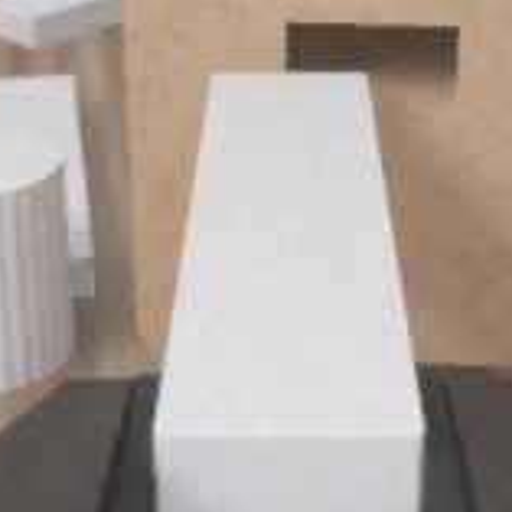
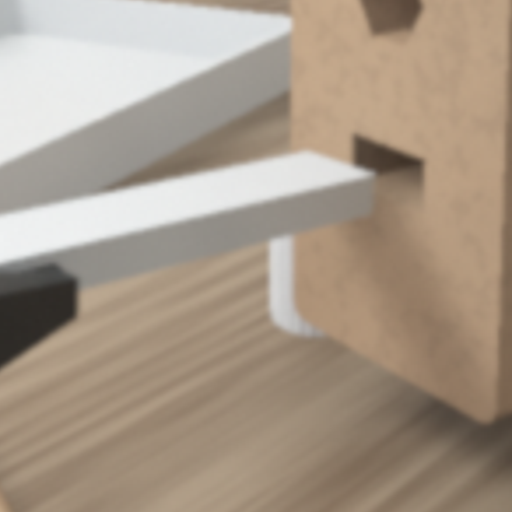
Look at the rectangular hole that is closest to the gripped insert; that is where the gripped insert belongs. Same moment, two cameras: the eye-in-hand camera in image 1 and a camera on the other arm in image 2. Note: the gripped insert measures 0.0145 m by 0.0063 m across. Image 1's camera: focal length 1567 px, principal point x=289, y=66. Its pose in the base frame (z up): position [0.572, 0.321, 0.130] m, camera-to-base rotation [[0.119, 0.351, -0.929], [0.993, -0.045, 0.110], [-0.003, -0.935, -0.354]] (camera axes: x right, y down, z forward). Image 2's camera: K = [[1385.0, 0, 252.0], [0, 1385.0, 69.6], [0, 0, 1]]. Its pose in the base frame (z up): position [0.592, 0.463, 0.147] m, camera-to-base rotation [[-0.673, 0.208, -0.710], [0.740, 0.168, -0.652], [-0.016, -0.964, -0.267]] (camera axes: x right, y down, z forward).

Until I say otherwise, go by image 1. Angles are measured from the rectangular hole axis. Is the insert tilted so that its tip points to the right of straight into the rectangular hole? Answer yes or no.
no
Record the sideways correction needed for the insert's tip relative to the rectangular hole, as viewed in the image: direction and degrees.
Right, 4°
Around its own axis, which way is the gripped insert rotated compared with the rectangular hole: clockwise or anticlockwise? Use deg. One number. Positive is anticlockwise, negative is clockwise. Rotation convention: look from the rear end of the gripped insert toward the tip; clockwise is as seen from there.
0
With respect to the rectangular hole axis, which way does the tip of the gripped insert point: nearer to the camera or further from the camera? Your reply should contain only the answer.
further
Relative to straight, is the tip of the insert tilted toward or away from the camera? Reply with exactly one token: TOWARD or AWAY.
AWAY
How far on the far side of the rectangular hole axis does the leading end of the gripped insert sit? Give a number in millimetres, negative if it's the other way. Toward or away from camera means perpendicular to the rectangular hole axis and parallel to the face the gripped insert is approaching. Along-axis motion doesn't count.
4
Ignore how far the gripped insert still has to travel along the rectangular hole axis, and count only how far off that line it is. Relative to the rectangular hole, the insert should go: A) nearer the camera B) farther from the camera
A
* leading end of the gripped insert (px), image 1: x=289, y=104
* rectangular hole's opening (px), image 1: x=371, y=65
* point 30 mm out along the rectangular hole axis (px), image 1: x=355, y=200
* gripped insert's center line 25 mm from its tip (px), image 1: x=289, y=200
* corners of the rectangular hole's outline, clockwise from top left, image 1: x=284, y=21, x=459, y=26, x=456, y=108, x=285, y=102
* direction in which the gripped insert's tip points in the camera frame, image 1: [0.00, -0.28, 0.96]
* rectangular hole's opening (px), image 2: x=387, y=171
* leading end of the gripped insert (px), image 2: x=341, y=181
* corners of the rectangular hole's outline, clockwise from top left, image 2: x=352, y=132, x=425, y=159, x=424, y=213, x=351, y=182
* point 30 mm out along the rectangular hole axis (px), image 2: x=223, y=217
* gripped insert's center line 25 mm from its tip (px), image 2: x=216, y=211
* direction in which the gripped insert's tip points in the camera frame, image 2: [0.75, -0.12, 0.65]
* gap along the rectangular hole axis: 3 mm
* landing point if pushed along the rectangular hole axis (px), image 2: x=354, y=178
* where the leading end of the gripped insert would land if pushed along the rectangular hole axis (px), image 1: x=291, y=93
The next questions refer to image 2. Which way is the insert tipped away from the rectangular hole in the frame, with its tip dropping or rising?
dropping
